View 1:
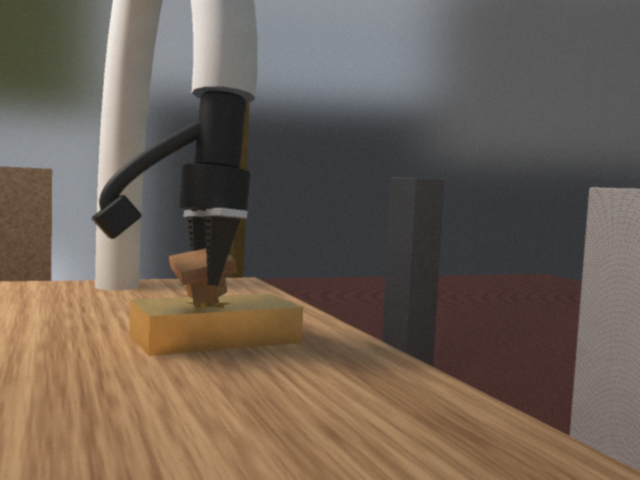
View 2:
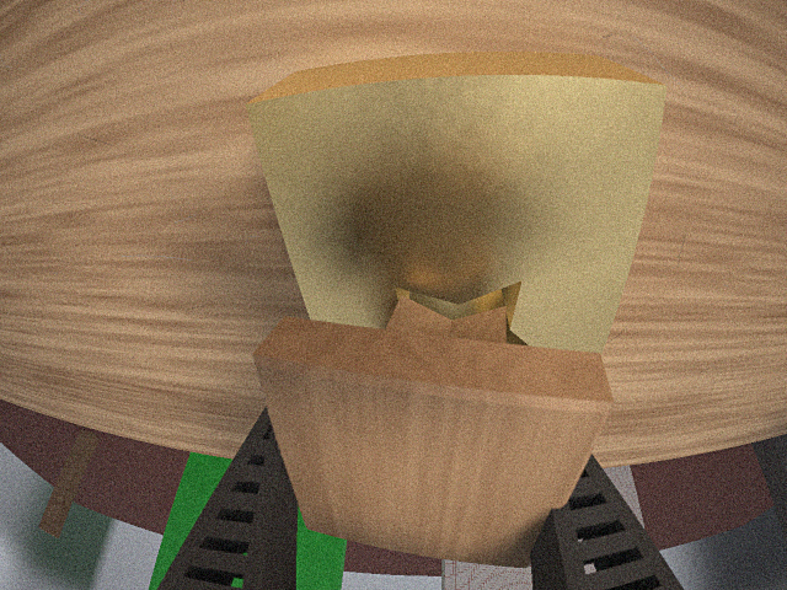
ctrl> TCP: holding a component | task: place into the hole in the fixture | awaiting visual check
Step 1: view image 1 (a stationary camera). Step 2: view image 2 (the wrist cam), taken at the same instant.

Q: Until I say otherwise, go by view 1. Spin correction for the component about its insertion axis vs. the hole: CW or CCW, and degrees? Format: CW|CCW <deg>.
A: CCW 4
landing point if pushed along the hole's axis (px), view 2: (448, 335)
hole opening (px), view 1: (209, 304)
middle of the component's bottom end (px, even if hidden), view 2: (449, 355)
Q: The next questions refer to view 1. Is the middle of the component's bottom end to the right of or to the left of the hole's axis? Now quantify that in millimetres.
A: left, 2 mm
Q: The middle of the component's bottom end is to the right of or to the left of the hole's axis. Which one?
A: left
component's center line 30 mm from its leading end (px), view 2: (427, 455)
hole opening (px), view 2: (459, 343)
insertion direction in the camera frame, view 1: [-0.04, 1.00, 0.09]
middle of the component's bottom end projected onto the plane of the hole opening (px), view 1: (207, 304)
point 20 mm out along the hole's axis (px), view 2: (463, 412)
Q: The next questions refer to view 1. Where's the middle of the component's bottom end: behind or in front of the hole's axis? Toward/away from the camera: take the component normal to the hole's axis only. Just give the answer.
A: in front
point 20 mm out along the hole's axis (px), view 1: (210, 282)
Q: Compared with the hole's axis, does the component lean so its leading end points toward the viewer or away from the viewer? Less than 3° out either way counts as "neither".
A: away
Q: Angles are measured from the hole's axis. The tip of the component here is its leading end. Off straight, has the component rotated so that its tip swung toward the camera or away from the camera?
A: Away from the camera
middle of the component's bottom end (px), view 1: (207, 298)
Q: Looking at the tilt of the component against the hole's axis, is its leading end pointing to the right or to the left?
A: right
